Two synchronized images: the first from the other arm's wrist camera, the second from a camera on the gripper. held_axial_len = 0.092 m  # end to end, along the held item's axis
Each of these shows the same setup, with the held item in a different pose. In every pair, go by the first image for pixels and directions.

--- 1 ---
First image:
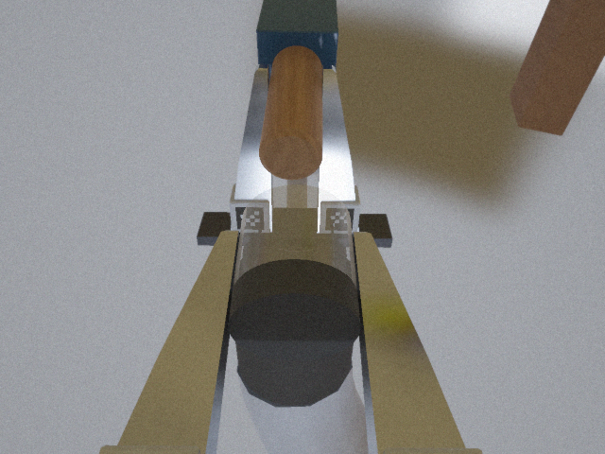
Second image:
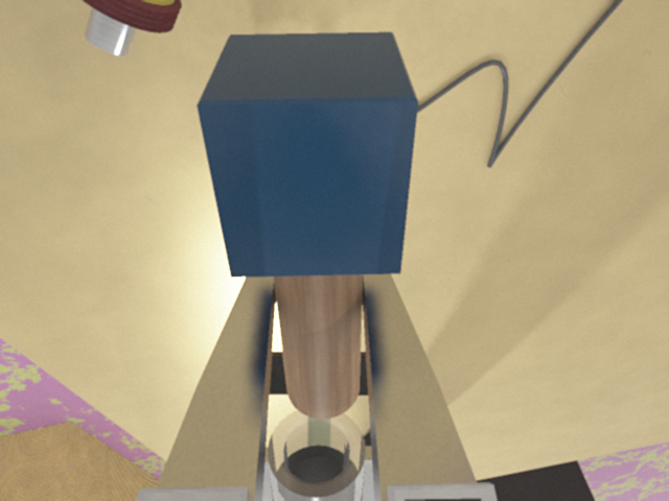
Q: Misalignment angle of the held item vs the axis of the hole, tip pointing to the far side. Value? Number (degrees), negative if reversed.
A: -2
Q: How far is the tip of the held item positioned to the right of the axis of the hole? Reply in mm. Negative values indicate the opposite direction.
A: -2.2

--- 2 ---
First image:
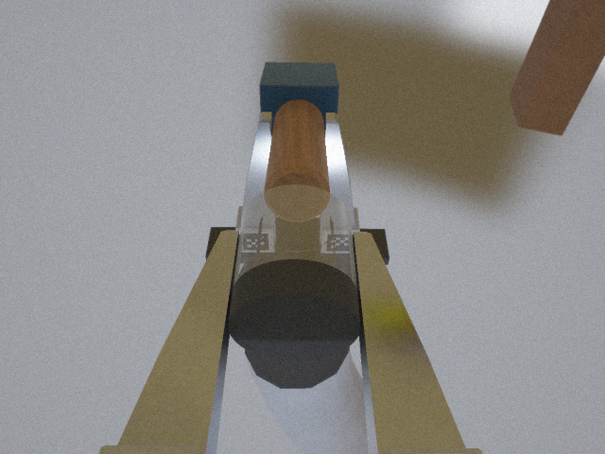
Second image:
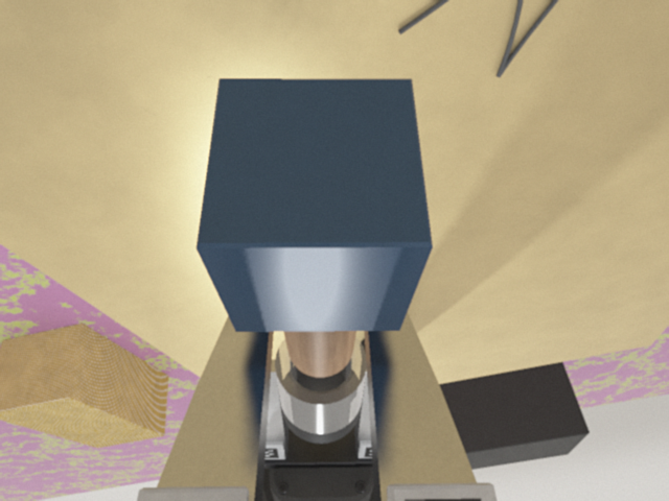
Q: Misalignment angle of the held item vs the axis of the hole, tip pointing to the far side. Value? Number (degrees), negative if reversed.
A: -13
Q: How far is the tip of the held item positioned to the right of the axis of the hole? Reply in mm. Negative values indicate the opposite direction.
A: 0.0

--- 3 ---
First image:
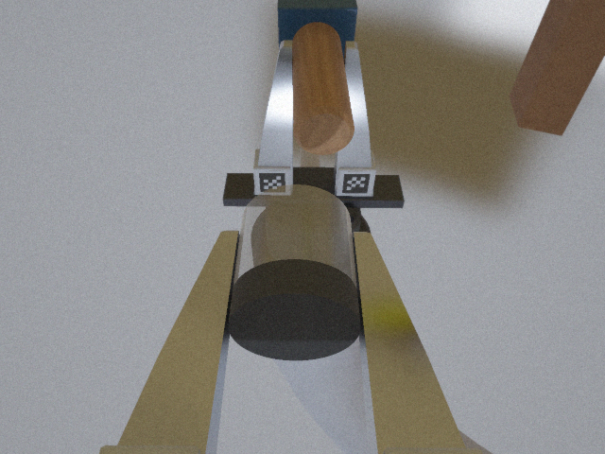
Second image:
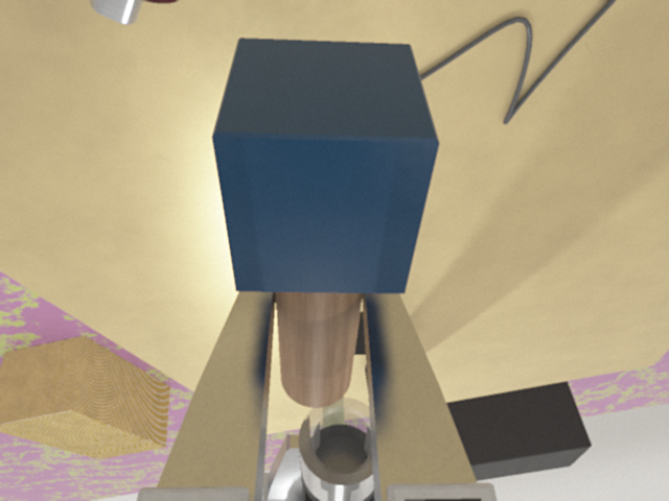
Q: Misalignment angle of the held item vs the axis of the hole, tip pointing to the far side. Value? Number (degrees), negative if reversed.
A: 2
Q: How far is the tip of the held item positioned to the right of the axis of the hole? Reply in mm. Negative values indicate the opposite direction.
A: 8.9

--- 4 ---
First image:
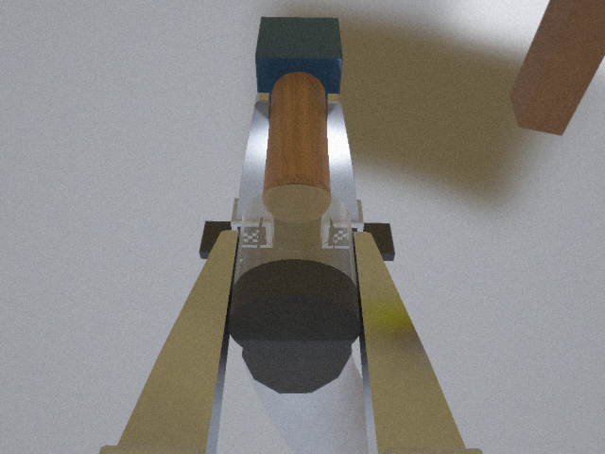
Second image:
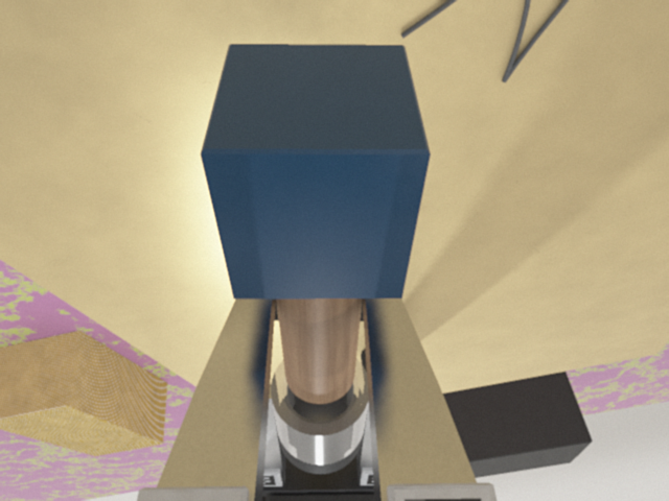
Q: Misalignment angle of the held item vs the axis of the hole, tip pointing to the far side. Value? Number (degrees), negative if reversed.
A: 0
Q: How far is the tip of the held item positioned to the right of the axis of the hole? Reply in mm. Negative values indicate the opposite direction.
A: 0.0
